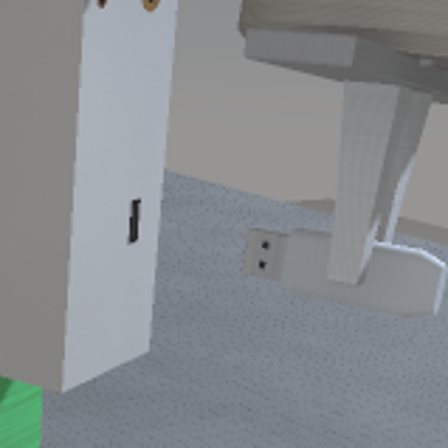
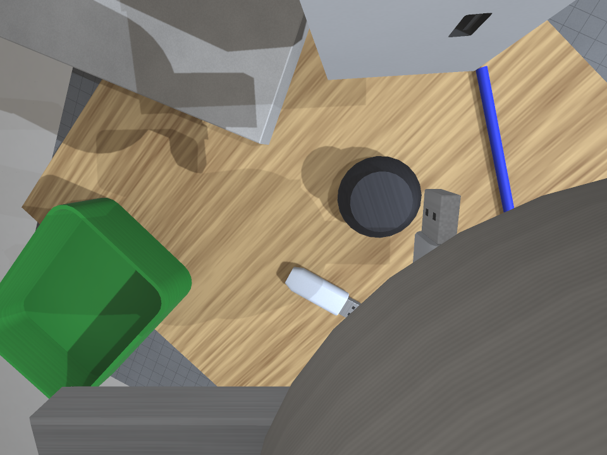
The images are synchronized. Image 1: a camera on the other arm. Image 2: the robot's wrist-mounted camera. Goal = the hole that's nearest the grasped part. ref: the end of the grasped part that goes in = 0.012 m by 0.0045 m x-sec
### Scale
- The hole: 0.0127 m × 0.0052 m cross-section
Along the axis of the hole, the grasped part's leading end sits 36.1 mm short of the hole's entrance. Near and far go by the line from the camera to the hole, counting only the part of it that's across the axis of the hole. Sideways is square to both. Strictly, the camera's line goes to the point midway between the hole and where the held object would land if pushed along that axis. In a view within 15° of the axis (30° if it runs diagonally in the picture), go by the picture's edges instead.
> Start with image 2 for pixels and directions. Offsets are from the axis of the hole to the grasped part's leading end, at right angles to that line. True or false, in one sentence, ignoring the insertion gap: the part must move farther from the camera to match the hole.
False, it must not move farther from the camera.
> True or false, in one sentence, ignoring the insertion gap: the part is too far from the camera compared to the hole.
True, it is too far from the camera.
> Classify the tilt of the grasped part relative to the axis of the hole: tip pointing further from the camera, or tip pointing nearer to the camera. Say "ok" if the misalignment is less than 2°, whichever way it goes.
ok
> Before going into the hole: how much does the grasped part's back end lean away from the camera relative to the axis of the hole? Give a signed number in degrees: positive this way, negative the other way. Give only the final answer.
1
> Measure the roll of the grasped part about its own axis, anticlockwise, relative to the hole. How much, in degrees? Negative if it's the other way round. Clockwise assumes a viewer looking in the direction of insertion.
-7
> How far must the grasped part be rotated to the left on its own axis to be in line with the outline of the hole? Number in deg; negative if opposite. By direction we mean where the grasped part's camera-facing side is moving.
7
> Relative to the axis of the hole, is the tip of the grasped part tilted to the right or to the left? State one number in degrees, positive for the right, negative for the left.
1
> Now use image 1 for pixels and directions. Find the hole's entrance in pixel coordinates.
(134, 221)
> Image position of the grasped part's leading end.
(247, 250)
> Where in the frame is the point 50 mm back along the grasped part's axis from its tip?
(436, 288)
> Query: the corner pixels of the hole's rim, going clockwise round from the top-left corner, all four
(131, 200), (140, 198), (137, 242), (128, 245)
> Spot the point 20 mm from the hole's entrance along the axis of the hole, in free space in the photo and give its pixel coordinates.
(197, 232)
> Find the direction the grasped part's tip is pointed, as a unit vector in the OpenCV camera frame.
[-0.82, -0.24, 0.53]
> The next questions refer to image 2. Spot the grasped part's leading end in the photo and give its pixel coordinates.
(441, 191)
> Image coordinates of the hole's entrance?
(468, 26)
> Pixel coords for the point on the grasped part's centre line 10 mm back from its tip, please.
(438, 230)
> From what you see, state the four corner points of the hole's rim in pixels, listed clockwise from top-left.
(465, 14), (493, 12), (470, 35), (447, 37)
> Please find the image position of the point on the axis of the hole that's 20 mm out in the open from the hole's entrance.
(460, 122)
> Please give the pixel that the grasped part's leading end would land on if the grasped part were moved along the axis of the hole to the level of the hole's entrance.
(452, 30)
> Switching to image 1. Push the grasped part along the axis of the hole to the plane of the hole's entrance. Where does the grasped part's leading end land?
(129, 230)
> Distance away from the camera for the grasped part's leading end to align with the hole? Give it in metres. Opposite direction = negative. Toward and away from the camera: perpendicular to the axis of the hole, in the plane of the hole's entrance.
0.0021
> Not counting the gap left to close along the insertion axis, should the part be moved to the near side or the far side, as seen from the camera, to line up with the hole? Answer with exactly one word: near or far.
far
